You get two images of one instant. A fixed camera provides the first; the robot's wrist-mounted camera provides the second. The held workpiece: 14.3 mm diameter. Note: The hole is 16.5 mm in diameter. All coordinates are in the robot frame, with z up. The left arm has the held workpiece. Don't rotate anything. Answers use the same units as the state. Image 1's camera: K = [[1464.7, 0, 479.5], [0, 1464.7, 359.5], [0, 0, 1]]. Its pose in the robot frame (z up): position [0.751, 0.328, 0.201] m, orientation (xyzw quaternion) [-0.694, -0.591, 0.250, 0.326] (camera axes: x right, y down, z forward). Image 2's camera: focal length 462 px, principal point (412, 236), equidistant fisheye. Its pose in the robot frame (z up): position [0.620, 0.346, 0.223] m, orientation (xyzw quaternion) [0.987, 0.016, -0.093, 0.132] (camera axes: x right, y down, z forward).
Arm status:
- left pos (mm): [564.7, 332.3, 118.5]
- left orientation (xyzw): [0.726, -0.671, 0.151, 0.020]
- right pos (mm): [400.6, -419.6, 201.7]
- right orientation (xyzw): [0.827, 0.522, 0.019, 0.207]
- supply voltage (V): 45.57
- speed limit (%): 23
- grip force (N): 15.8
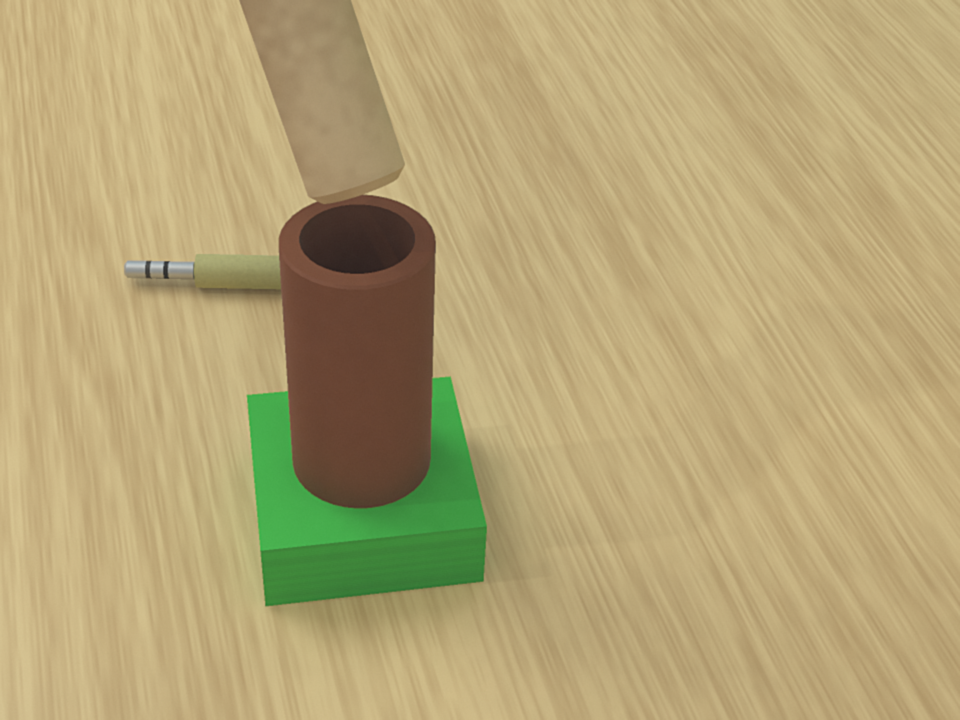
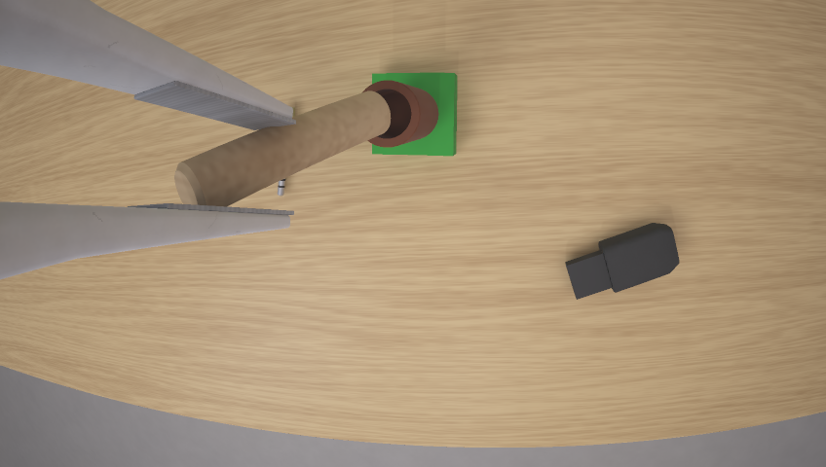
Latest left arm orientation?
[0.726, -0.671, 0.151, 0.020]
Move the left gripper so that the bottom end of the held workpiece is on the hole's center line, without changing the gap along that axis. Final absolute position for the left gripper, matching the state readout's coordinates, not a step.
[566.1, 331.7, 118.5]
